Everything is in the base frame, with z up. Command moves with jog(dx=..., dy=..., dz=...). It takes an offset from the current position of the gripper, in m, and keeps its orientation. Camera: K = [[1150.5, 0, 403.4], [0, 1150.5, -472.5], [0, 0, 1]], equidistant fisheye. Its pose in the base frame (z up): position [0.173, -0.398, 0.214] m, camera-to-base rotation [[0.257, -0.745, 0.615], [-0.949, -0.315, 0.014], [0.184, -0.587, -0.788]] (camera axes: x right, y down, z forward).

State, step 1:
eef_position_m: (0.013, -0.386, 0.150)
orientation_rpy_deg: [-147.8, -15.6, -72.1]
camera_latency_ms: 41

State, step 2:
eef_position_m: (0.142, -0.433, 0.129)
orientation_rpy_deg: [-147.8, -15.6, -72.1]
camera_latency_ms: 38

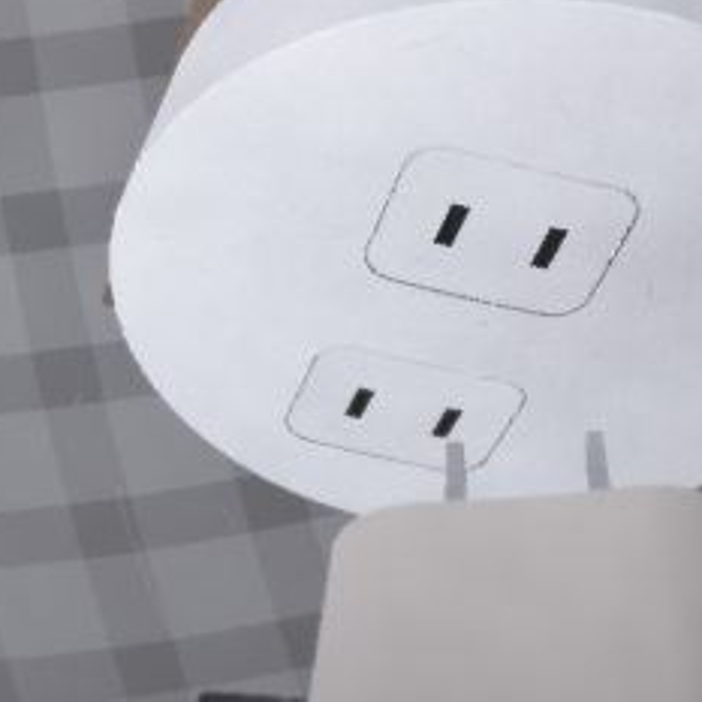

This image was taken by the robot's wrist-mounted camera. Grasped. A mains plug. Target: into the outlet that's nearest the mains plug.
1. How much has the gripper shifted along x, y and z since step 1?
(0.129, -0.047, -0.021)
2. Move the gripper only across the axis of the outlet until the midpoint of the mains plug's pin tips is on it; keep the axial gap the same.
jog(dx=-0.004, dy=0.000, dz=-0.004)
